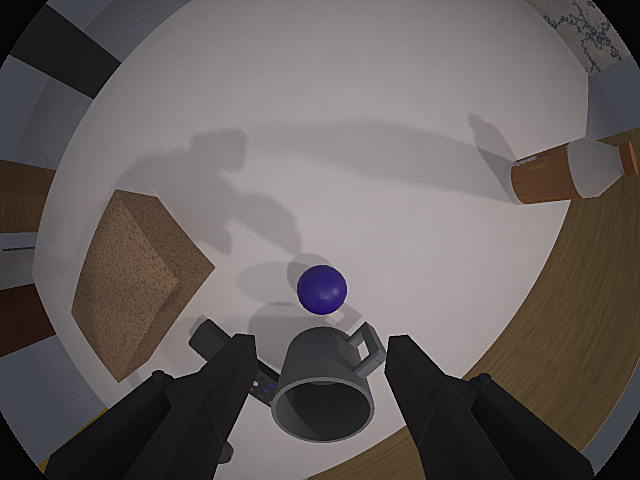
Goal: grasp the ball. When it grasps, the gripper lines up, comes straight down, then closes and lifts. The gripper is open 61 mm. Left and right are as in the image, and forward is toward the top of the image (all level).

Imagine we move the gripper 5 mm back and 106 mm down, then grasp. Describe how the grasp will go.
It's held firmly, and lifts cleanly.

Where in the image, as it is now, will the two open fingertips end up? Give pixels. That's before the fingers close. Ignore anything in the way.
[288, 300] and [355, 300]

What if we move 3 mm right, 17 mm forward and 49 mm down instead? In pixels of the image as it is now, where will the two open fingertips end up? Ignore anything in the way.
[280, 294] and [374, 294]

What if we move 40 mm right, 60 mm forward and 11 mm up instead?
[348, 224] and [484, 228]

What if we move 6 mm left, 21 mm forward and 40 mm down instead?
[262, 291] and [363, 292]

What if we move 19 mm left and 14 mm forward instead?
[216, 325] and [347, 332]
